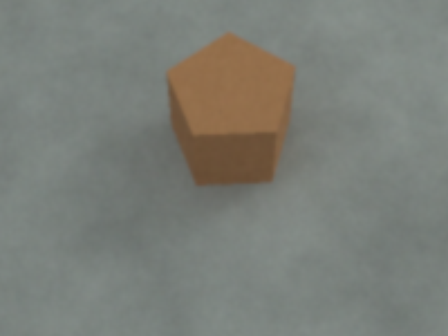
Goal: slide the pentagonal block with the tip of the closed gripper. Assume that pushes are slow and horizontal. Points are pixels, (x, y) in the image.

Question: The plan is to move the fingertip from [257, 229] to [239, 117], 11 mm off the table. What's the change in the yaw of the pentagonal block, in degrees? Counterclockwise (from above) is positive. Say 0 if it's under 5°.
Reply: 30
